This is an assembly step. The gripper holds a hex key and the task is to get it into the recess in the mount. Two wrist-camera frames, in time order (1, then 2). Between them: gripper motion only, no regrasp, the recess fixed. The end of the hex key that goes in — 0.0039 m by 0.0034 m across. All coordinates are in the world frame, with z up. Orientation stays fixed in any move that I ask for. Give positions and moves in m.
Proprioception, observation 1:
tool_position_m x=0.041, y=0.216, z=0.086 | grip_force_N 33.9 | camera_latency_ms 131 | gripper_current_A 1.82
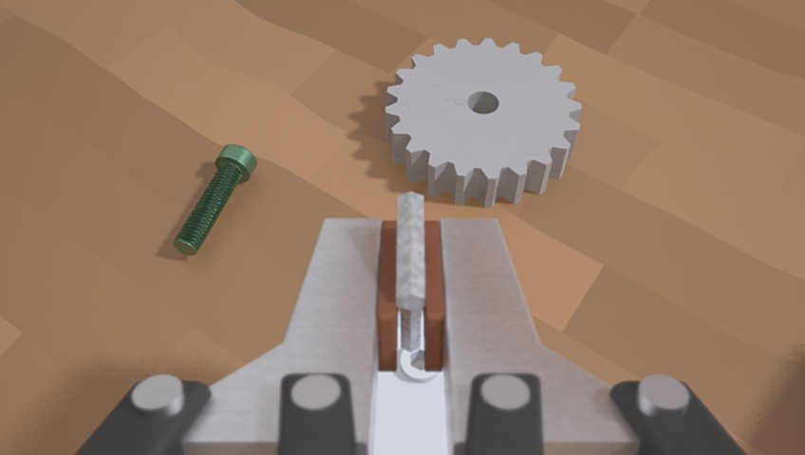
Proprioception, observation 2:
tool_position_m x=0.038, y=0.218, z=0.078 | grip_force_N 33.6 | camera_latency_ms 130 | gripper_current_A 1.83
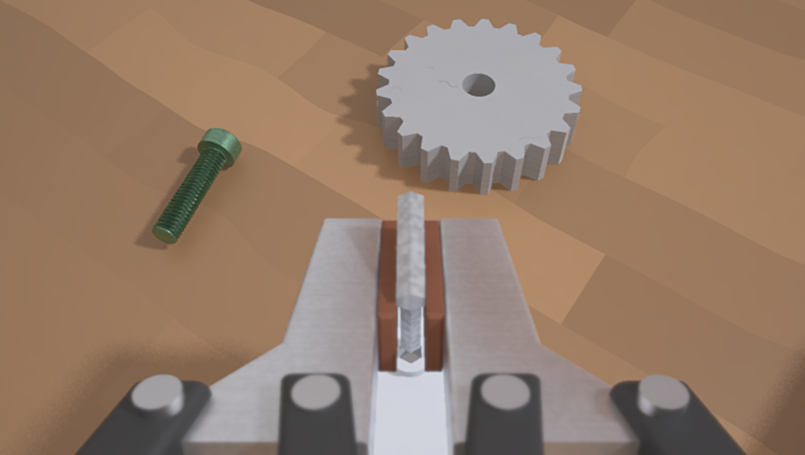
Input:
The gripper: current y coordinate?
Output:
0.218
